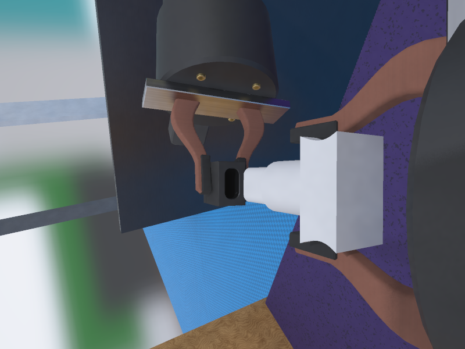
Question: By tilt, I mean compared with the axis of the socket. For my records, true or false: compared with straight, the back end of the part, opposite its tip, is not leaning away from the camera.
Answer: False
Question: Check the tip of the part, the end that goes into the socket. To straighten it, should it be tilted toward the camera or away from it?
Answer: Away from it
